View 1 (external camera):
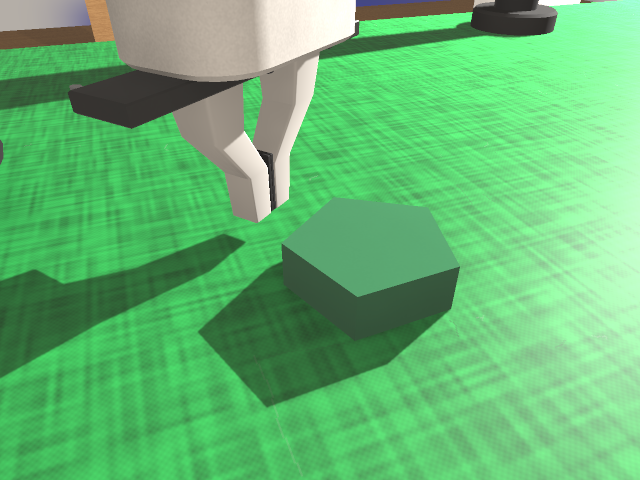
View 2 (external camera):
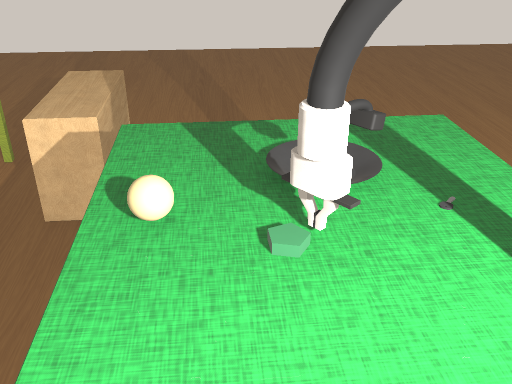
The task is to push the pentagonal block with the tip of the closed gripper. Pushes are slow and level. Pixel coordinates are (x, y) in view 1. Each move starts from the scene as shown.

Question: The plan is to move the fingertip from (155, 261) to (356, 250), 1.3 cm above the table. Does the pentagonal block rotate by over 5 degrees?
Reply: No

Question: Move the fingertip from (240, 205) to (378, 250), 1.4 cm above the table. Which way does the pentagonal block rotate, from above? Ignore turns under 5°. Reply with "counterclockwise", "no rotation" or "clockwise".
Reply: no rotation

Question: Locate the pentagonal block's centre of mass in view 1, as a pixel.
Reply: (369, 259)

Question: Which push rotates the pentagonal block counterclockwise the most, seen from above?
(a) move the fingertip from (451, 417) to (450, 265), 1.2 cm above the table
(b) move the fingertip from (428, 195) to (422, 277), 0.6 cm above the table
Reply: (a)
